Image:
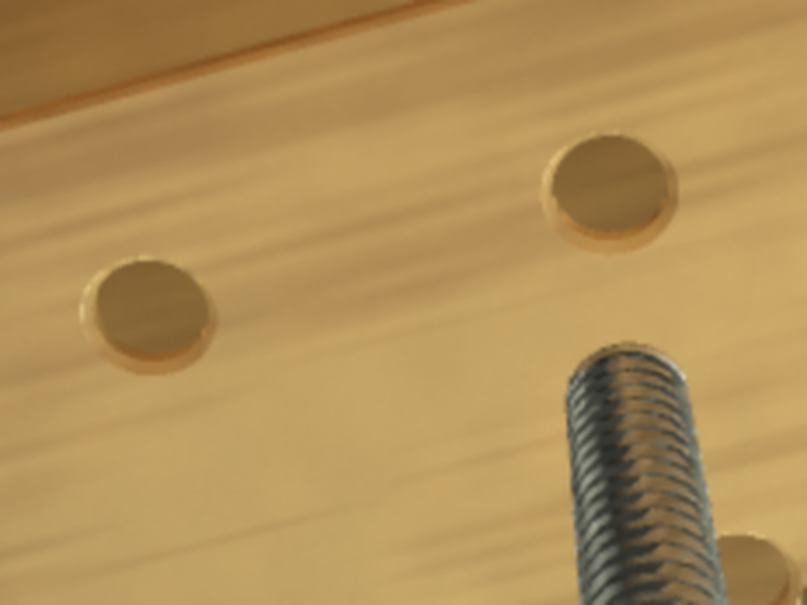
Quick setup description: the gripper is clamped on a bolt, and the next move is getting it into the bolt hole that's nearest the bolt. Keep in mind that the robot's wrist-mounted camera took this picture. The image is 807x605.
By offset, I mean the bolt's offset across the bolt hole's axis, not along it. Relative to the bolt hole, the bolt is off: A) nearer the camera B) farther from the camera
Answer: A
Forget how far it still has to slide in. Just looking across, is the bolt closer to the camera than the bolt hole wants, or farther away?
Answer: closer
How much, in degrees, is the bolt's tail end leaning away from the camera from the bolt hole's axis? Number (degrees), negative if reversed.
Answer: -1
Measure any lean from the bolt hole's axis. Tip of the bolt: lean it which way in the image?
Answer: Right
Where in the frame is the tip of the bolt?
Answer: (626, 395)
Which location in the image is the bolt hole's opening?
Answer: (610, 193)
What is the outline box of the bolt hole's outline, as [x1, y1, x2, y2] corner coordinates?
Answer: [551, 140, 668, 245]
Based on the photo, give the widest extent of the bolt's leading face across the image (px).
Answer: 122
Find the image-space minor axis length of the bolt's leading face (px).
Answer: 108
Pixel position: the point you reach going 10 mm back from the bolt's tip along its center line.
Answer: (643, 529)
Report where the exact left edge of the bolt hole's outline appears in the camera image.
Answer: (551, 195)
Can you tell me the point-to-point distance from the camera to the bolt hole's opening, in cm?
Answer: 12.1 cm
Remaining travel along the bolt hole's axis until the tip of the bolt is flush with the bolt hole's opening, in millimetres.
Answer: 24.6 mm
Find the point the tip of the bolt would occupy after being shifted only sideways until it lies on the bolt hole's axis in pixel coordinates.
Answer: (617, 445)
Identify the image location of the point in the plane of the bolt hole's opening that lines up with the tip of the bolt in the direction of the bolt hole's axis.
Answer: (617, 151)
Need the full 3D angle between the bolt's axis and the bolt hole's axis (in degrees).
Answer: 3
